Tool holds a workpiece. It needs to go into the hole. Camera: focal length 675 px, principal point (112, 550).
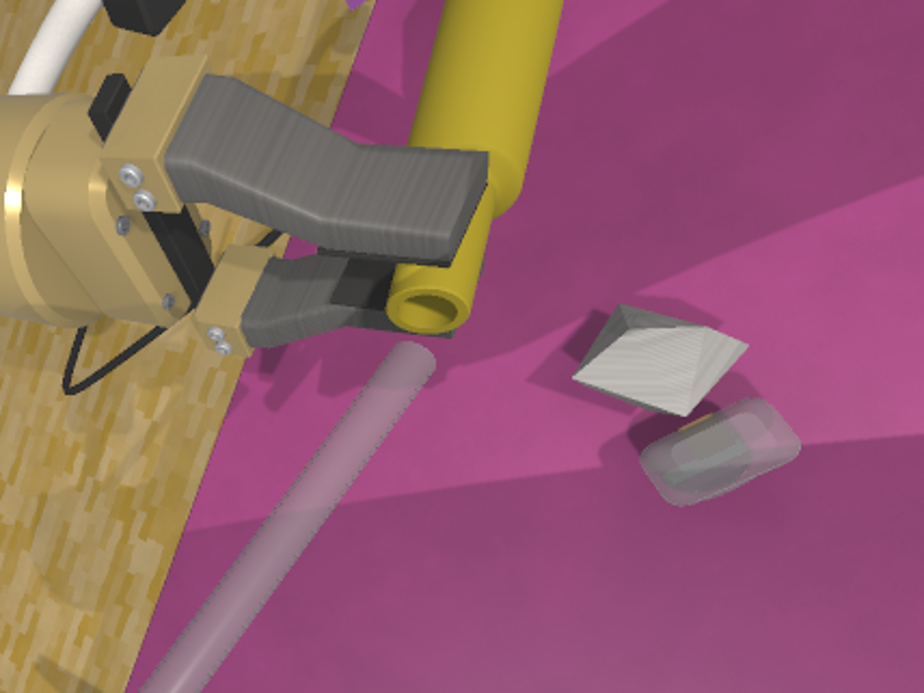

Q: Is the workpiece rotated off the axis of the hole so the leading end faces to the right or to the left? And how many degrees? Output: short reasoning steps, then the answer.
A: Leading end at (414, 357)
50 mm back along its center line: (291, 525)
If it were straight, that would be at (364, 559)
The difference has a component of 78.8 px to the left
At about 4.73 px/mm, that's 78.8 / 4.73 = 16.7 mm
Its tail end leans asin(16.7 / 50) = 20° that way, so its leading end points to the right
So: 20° right
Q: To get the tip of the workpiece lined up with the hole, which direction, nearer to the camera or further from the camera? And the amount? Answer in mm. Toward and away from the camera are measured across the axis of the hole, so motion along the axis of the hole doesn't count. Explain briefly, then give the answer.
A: Leading end at (414, 357), hole at (426, 312)
Gap along the axis ≈ 10.8 mm
Pushed straight in, it lands at (424, 316)
Its miss has a component of 4.8 px further from the camera
Scale that way ≈ 2.6 px/mm
Offset = 4.8 / 2.6 = 1.8 mm
So: 1.8 mm nearer
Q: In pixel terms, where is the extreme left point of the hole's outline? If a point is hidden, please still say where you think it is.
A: (396, 309)
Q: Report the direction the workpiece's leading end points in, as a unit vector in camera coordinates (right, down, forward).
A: [0.61, -0.78, 0.13]
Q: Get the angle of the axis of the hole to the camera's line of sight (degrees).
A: 56
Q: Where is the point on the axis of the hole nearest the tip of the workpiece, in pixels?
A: (416, 353)
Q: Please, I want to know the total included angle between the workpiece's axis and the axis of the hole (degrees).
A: 20
